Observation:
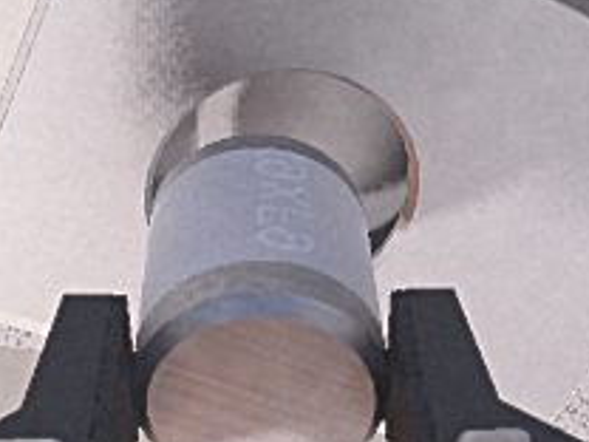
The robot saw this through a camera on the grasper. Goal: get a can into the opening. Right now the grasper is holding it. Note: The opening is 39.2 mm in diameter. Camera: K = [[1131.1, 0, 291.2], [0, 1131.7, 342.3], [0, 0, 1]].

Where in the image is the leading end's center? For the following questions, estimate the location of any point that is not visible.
[258, 222]
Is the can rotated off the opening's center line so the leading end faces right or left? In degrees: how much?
6.8° right
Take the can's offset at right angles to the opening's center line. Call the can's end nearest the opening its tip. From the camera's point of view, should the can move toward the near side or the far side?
Toward the far side.
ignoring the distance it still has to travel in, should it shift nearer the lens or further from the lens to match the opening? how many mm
further from the lens, 2.1 mm
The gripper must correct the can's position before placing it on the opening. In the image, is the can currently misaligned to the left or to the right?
To the left
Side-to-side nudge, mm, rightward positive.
4.5 mm
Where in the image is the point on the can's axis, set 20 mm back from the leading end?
[259, 306]
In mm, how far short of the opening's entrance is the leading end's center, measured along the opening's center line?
7.8 mm
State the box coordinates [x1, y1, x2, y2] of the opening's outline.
[151, 75, 411, 304]
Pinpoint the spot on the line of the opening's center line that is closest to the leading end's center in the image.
[291, 225]
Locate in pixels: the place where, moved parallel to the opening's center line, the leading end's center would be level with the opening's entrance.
[251, 194]
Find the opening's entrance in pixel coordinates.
[283, 198]
